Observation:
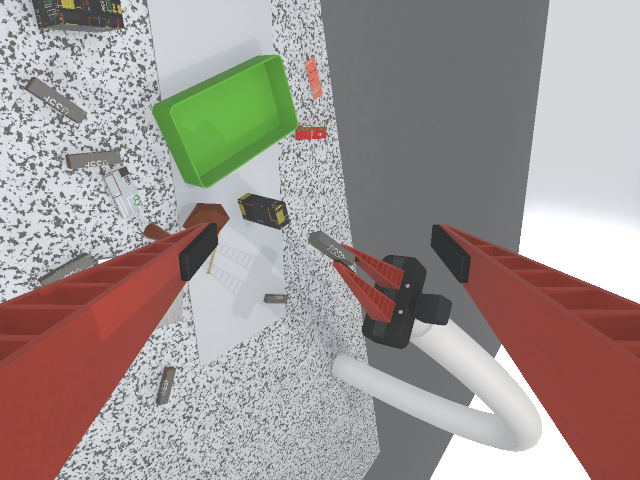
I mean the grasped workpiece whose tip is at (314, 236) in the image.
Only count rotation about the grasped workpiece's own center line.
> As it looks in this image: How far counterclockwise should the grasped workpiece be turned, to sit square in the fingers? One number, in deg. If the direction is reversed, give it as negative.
-10.6
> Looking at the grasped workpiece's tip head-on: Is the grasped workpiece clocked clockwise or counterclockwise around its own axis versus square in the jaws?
Counterclockwise
